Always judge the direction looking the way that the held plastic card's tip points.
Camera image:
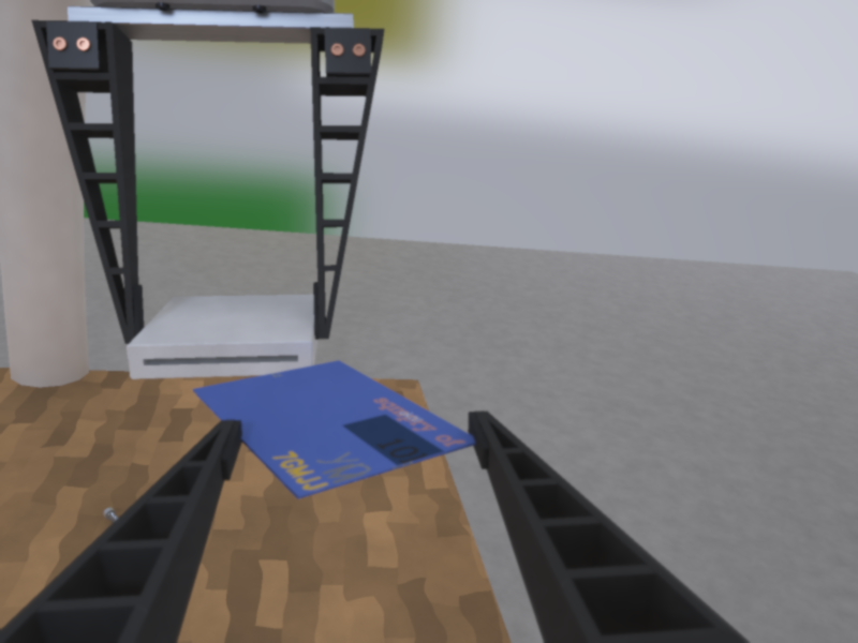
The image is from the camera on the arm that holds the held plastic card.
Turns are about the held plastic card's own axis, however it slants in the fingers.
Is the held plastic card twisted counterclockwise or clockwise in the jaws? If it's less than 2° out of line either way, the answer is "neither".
neither
